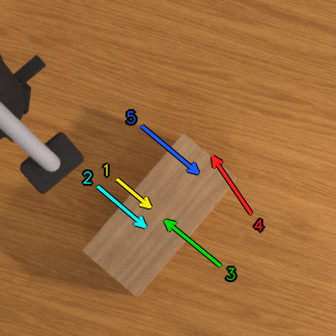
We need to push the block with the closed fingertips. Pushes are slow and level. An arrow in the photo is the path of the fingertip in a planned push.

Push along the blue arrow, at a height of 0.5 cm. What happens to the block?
It slides, and turns clockwise by about 20° (seen from above).
